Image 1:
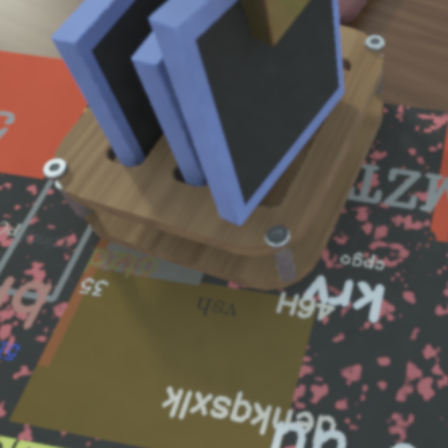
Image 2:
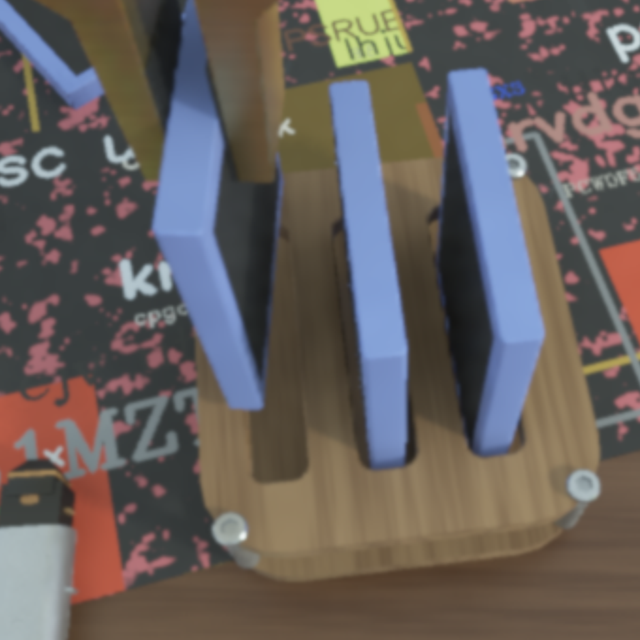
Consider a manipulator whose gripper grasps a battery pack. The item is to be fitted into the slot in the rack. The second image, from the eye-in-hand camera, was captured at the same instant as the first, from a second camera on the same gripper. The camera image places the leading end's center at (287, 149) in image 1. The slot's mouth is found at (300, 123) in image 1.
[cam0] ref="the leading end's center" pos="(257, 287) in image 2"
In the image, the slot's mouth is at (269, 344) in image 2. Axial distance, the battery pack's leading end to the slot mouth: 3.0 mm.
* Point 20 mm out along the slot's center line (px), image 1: (292, 76)
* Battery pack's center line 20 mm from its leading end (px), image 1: (277, 99)
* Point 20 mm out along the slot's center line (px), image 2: (255, 296)
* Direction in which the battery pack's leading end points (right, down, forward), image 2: [-0.01, 0.39, 0.92]
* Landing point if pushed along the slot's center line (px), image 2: (259, 294)
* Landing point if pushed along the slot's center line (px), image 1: (288, 156)
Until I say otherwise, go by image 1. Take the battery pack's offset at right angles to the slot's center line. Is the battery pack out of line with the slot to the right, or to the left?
left
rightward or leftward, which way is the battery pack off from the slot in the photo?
leftward
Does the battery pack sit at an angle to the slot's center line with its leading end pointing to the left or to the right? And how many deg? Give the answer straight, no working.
1° left
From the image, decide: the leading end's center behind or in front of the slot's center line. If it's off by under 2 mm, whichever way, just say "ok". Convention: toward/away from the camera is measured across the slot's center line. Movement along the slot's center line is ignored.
In front
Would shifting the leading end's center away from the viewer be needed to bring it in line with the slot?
Yes
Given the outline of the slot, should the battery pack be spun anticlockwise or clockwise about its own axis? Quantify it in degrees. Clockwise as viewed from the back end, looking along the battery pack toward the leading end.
9° anticlockwise
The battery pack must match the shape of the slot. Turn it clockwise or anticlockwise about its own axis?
Anticlockwise
